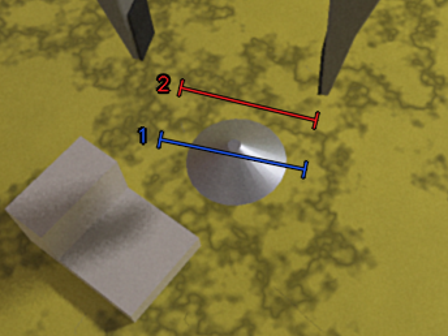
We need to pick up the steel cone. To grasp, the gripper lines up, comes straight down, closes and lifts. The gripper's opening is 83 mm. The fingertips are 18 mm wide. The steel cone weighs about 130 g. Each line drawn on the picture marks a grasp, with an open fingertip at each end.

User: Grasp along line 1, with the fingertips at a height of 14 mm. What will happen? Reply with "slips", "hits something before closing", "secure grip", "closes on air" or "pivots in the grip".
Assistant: slips
